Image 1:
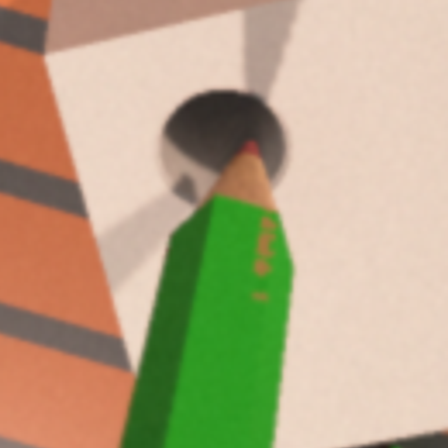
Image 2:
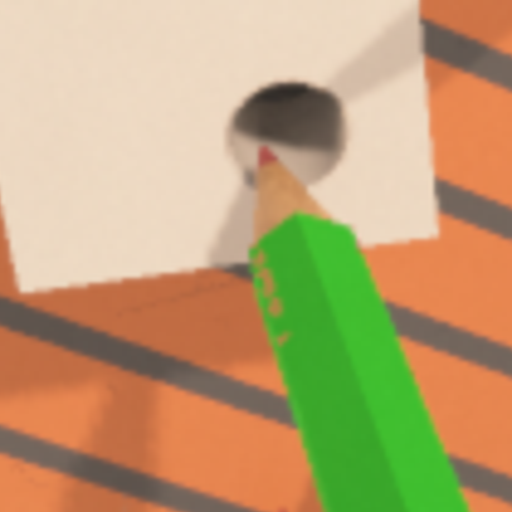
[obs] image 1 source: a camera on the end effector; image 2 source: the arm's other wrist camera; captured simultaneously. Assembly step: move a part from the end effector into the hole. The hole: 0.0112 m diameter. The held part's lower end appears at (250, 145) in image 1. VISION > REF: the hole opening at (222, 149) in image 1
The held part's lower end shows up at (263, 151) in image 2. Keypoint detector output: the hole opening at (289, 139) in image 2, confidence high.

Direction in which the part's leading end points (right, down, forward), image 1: [0.20, -0.43, 0.88]
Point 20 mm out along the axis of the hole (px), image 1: (227, 250)
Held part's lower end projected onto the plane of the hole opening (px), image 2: (262, 145)
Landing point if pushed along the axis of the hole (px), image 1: (250, 140)
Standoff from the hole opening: 1 mm
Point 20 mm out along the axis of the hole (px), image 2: (307, 241)
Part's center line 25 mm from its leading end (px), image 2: (313, 287)

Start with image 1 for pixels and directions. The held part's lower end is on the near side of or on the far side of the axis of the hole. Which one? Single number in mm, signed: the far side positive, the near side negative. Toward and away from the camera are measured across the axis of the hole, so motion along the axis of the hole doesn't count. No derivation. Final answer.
-1

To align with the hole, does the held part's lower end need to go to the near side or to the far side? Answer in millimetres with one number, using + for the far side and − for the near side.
1
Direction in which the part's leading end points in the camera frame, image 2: [-0.19, -0.51, 0.84]

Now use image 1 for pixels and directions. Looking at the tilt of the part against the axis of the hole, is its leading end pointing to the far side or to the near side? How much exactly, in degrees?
1 degree to the far side

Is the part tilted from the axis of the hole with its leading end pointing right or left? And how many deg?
6 degrees right

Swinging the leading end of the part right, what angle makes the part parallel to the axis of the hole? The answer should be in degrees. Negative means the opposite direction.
-6

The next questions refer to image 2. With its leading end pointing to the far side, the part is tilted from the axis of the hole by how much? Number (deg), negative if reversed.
-2

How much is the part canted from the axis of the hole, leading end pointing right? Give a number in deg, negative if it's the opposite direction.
-5
